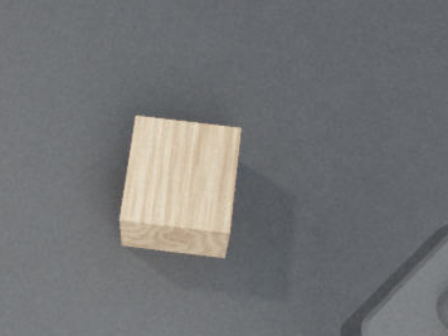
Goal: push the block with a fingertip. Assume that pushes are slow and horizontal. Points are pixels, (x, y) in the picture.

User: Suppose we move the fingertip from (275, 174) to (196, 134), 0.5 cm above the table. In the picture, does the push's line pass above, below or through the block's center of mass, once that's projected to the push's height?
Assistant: Above it

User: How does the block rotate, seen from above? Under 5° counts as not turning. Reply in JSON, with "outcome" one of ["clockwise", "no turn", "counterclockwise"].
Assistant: {"outcome": "counterclockwise"}
